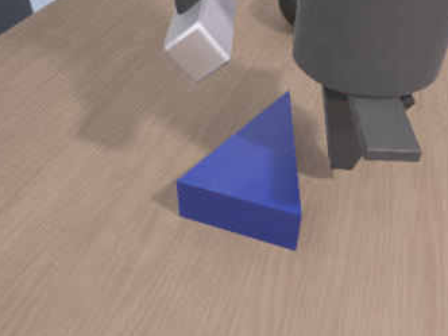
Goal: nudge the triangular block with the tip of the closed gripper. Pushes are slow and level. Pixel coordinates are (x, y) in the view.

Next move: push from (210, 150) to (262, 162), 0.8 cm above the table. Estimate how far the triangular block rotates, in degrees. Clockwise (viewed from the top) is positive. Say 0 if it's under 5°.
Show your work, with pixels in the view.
In the view, it goes mostly right.
The center of mass is at (256, 173). Projected to the push's height, it's at (256, 180).
The push's line passes above the center of mass.
Pushing right, above the center of mass, turns it clockwise.
Answer: 30
